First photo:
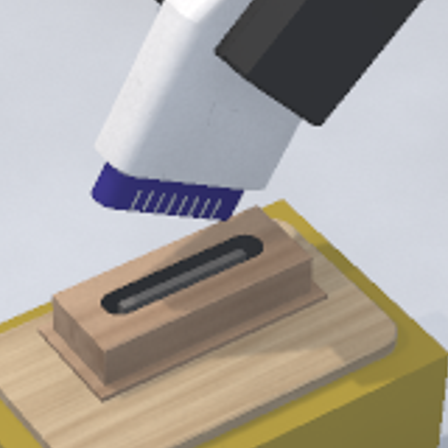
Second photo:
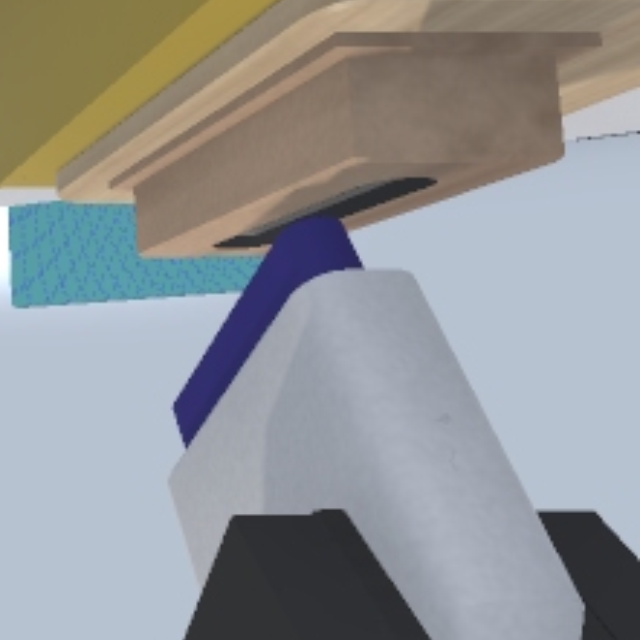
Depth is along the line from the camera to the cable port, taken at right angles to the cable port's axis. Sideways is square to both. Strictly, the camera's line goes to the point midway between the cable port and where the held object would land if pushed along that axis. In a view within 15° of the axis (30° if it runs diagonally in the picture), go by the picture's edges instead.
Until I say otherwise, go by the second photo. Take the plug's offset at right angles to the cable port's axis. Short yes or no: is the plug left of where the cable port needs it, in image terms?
Yes
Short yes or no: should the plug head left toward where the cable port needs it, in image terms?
No
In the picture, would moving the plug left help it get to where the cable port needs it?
No
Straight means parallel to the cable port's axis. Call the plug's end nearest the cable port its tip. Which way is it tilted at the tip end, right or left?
left
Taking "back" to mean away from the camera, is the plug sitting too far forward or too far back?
too far forward
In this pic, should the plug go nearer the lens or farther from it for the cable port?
Farther
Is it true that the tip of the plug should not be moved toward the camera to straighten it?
No
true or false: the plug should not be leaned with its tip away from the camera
true
